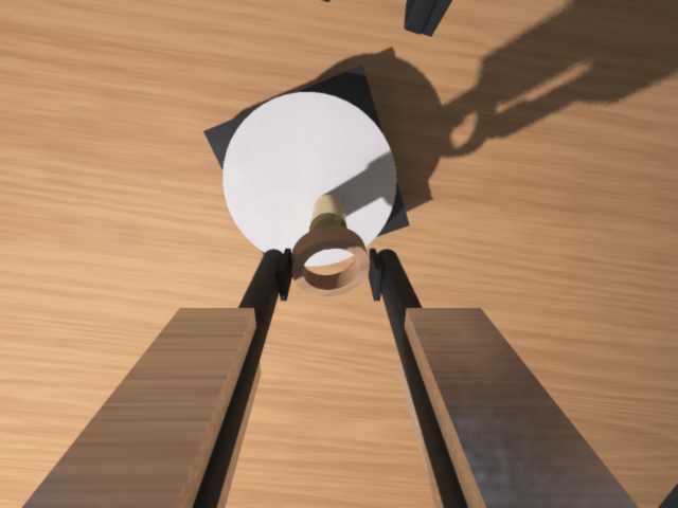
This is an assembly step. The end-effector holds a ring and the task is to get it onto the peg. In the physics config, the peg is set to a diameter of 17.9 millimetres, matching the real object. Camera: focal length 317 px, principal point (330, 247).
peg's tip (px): (328, 233)
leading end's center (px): (328, 255)
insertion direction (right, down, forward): [0.00, -0.36, 0.93]
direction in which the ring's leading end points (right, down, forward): [-0.13, -0.64, 0.76]
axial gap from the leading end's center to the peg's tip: 11.1 mm
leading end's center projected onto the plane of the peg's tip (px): (328, 246)
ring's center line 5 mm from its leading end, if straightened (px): (328, 260)

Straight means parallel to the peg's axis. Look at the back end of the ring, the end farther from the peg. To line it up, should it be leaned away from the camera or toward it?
Toward it

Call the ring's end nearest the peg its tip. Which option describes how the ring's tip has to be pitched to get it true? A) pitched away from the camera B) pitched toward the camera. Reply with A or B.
A

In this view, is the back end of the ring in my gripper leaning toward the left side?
No

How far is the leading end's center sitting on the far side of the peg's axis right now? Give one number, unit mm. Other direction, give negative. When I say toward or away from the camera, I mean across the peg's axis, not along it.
6.6

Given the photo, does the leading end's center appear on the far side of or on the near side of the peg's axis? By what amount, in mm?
6.6 mm to the far side
